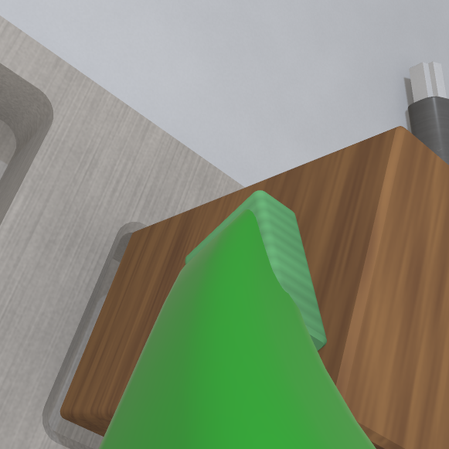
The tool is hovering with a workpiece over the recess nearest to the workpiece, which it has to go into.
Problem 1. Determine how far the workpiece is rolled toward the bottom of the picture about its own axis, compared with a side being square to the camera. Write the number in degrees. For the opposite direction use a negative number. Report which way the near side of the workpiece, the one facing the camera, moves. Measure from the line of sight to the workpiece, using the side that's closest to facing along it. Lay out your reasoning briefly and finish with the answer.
Across its tip, its midline runs from (112, 436) to (177, 261)
Square to the camera, that would run from (159, 441) to (134, 250)
So it's rolled about 32° toward the top of the picture
So: -32

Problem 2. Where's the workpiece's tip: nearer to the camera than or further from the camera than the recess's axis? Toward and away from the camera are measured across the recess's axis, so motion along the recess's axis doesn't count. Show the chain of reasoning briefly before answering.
Tip at (147, 343), recess at (148, 349)
Gap along the axis ≈ 2.7 mm
Pushed straight in, it lands at (140, 344)
Its miss has a component of 7.5 px nearer to the camera
Scale that way ≈ 4.1 px/mm
Offset = 7.5 / 4.1 = 1.8 mm
So: Nearer
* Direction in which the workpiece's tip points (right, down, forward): [-0.57, 0.22, 0.79]
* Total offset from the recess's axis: 2.2 mm
